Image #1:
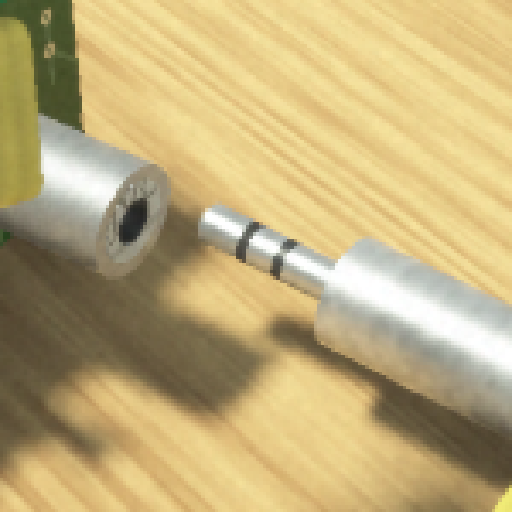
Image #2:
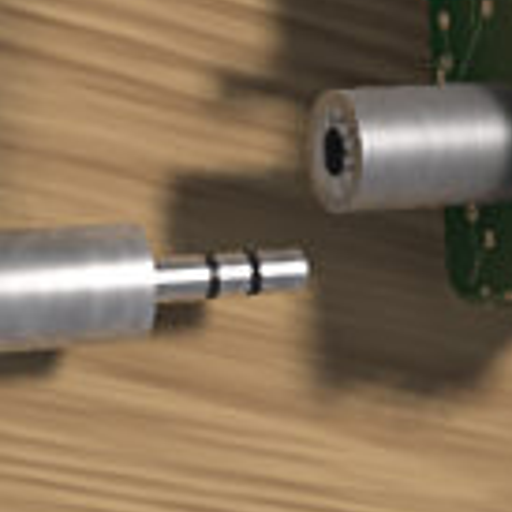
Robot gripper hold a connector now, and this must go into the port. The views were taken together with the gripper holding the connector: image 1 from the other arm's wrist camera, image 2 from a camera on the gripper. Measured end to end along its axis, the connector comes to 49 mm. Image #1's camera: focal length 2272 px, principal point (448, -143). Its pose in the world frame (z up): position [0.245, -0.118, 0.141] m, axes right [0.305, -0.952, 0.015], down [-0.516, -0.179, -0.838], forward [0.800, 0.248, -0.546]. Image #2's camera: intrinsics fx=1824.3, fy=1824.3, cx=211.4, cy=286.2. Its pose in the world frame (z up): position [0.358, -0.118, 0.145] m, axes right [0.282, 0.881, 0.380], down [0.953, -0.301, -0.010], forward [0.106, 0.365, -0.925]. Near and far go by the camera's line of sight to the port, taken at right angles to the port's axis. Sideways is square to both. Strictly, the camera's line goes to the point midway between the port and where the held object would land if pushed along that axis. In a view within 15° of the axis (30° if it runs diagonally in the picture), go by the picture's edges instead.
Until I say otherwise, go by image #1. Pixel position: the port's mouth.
(133, 221)
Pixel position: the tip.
(206, 220)
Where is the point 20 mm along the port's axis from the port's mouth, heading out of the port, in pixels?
(347, 316)
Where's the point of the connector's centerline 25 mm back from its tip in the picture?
(463, 348)
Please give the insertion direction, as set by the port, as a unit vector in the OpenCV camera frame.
[-0.86, -0.29, 0.42]
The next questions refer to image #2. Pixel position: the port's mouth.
(334, 151)
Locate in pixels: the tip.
(303, 270)
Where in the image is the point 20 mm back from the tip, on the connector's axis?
(61, 286)
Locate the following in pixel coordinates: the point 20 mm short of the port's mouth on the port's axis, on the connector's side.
(86, 166)
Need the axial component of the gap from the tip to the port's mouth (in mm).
0.2 mm
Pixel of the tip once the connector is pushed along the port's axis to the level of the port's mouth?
(305, 269)
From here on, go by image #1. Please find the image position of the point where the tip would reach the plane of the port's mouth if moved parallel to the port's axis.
(204, 219)
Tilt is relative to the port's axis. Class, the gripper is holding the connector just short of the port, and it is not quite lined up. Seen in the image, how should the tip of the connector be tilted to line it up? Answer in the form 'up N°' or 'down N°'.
down 2°
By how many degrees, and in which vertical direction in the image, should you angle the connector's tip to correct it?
2° down
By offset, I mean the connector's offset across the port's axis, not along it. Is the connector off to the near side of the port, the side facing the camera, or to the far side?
far
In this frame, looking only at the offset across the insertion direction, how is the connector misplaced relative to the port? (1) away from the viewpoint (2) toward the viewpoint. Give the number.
1
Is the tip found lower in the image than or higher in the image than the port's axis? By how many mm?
higher, 2.4 mm
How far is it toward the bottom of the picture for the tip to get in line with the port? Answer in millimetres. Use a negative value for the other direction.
2.4
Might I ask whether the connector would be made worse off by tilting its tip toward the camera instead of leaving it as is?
Yes
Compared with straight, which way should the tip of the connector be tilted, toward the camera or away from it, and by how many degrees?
Away from the camera, 2°
